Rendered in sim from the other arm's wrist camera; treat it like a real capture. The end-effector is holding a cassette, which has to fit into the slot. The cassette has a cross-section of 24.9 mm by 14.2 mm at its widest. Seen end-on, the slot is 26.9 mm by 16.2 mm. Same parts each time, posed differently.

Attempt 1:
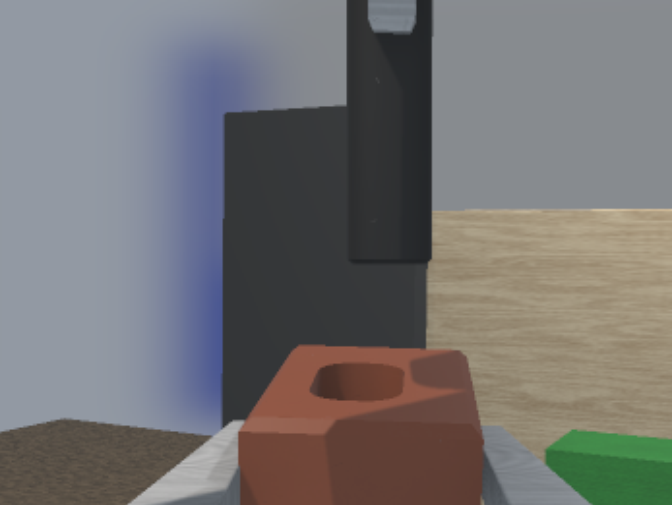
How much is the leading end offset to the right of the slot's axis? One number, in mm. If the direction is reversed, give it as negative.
5

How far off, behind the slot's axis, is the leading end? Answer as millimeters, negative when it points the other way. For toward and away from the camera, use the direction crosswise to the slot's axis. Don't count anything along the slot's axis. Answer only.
-1

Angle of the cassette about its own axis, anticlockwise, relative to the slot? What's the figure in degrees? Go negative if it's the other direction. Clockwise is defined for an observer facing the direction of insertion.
0

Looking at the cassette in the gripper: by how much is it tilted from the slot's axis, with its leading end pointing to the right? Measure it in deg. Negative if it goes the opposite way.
1

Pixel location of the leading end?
(390, 263)

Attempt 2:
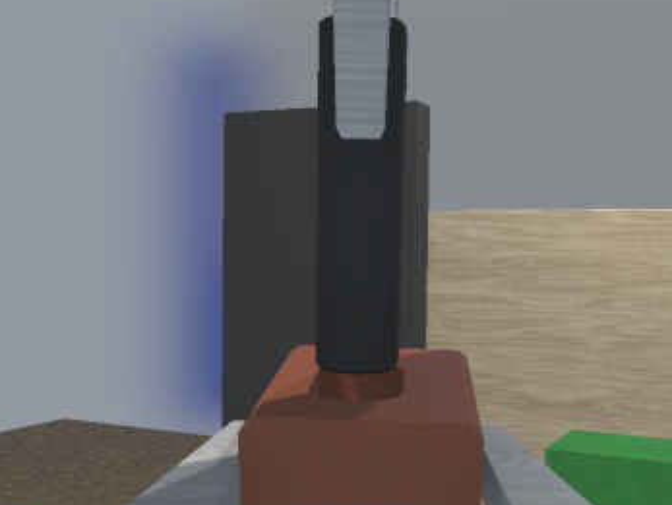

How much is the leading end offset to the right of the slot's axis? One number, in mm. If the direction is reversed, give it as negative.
0

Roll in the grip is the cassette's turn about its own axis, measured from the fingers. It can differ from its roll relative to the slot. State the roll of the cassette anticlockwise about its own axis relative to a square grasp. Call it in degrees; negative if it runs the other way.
0

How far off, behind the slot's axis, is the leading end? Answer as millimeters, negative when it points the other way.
0

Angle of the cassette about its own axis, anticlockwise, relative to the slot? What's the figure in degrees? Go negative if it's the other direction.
0

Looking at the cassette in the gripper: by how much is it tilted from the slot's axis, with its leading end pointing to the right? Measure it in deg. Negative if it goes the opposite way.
0

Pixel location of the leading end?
(359, 358)
